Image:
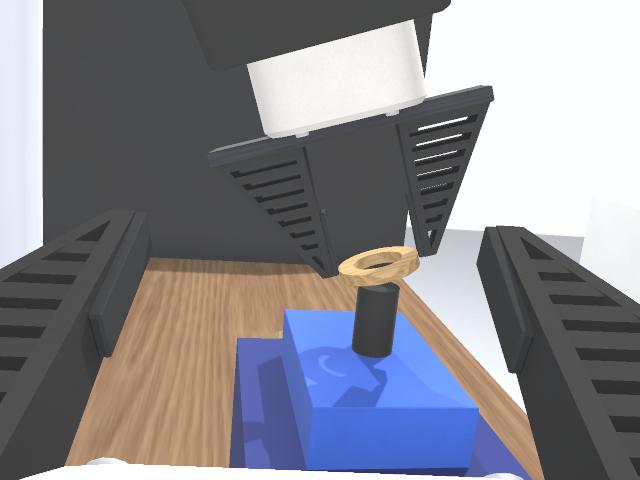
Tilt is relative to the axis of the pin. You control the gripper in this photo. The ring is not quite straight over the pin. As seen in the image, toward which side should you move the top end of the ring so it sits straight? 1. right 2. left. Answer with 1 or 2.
1
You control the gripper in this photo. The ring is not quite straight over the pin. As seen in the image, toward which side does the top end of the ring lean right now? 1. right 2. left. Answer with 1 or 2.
2
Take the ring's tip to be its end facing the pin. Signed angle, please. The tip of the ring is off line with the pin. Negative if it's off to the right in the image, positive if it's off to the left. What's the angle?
-18°
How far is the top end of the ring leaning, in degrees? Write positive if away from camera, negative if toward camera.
-4°
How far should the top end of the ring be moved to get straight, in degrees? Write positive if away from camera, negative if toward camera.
+4°
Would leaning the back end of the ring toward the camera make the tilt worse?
Yes
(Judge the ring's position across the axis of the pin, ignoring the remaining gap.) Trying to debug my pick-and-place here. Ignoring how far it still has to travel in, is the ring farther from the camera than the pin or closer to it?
Farther
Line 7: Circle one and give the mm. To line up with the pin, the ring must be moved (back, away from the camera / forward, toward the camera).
Forward, toward the camera, 2.9 mm
